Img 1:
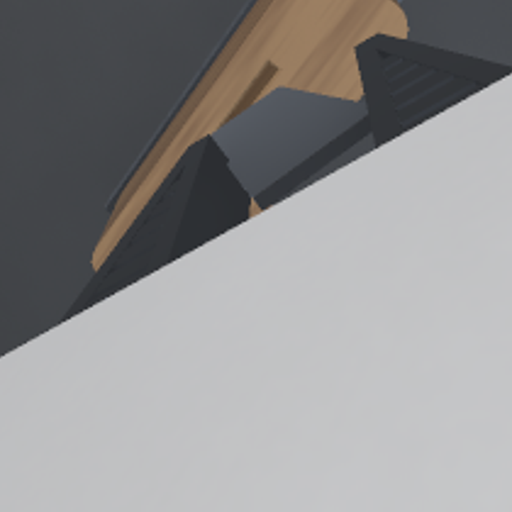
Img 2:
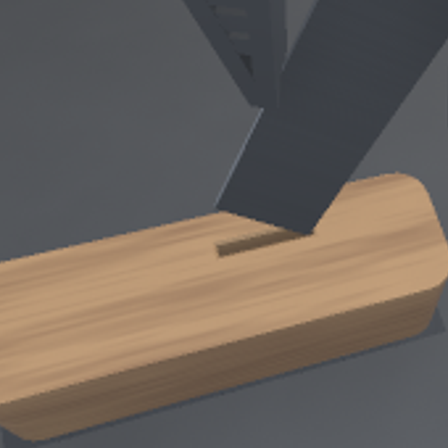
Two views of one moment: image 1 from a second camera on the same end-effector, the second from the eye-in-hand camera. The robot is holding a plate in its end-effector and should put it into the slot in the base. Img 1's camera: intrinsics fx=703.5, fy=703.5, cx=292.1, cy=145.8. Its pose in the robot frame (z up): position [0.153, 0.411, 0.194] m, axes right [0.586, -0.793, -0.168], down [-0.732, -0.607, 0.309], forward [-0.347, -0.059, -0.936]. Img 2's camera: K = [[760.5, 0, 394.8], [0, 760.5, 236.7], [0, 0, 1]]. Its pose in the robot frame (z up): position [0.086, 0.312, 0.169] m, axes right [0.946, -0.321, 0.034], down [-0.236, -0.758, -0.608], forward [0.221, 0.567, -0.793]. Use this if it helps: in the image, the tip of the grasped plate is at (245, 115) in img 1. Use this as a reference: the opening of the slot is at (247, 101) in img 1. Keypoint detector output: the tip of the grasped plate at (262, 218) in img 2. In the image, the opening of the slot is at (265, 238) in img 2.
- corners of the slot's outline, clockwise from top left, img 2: (216, 244), (310, 222), (313, 233), (218, 256)
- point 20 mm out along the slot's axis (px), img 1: (241, 135)
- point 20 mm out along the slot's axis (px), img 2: (259, 193)
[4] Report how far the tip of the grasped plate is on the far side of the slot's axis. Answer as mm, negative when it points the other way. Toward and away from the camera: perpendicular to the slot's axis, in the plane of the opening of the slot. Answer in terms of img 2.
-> 0.0
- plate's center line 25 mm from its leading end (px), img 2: (304, 148)
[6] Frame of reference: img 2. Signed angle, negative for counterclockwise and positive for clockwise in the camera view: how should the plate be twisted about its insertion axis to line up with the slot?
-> -22°
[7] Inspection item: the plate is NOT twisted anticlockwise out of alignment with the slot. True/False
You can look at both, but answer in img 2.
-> True
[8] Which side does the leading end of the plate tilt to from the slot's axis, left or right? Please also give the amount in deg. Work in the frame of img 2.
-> 22° left
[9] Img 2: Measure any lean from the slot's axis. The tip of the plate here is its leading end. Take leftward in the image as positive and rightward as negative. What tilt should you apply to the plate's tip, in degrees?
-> -22°
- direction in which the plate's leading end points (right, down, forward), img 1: [-0.21, -0.12, 0.97]
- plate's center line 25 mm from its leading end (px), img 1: (263, 126)
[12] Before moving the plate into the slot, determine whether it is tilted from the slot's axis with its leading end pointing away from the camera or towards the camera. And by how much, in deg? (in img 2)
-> 3° towards
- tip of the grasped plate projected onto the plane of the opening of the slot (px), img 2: (265, 238)
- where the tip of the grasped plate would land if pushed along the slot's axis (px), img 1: (247, 100)
